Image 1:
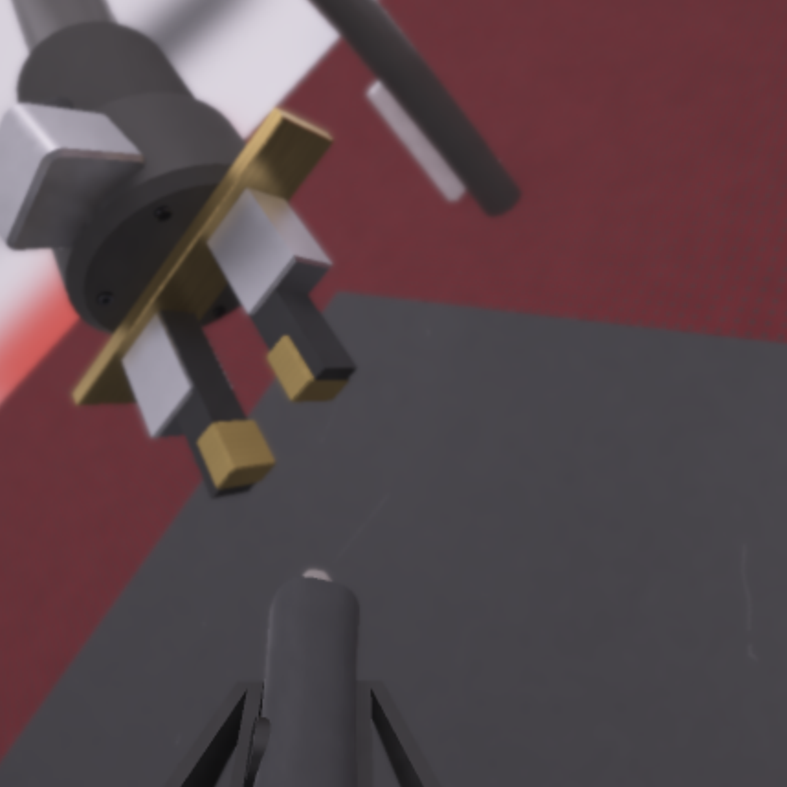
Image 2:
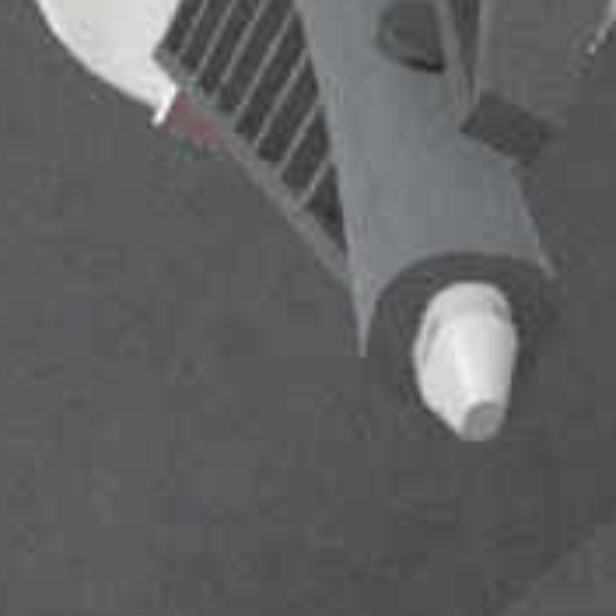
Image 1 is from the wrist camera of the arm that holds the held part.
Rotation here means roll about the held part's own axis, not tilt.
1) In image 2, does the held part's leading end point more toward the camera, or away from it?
Toward
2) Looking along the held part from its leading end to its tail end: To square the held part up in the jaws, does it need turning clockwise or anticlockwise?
Clockwise
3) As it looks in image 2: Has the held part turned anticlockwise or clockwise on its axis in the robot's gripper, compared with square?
Anticlockwise
